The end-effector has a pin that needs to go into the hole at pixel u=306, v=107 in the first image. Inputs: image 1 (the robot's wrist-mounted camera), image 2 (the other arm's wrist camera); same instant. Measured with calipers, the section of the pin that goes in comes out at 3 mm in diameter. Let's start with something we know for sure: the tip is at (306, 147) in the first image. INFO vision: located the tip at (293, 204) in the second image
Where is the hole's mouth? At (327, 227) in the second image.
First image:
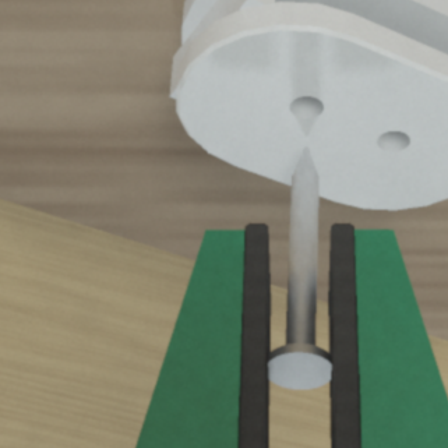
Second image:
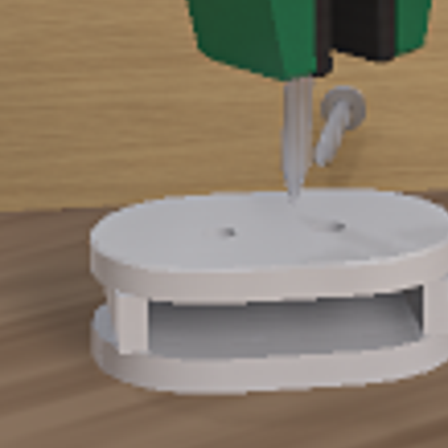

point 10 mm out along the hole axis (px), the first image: (306, 182)
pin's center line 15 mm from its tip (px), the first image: (303, 256)
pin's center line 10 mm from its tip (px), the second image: (297, 114)
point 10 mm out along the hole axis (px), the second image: (326, 135)
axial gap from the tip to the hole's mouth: 1.1 mm
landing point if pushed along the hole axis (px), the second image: (293, 214)
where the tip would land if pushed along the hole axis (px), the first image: (306, 140)
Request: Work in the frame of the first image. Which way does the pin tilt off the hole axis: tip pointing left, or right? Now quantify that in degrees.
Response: 1° right
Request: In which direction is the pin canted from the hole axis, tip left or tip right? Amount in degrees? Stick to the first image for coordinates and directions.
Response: 1° right
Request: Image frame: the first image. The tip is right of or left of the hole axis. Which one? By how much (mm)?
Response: 0.0 mm
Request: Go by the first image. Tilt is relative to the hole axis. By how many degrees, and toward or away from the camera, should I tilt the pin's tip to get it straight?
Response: 4 degrees, toward the camera.
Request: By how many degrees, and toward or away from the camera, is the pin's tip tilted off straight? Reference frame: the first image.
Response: 4 degrees, away from the camera.
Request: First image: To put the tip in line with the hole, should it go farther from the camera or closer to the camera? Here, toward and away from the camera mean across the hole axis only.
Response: closer
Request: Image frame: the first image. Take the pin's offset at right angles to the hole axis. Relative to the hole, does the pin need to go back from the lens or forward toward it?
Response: Forward toward the lens, 5.7 mm.
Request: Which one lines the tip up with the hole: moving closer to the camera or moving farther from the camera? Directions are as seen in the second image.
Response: closer
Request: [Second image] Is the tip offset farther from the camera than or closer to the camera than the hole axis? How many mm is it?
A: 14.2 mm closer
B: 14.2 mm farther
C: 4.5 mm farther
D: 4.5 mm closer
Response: C
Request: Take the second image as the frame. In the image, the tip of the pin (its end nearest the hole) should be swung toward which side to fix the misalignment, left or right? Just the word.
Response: right
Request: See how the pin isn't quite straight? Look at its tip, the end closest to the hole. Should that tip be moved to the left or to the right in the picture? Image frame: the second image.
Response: Right
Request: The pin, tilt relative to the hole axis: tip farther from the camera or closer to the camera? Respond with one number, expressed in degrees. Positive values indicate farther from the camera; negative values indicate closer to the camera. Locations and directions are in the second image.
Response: 2
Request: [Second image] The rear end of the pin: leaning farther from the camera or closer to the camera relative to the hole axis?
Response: closer
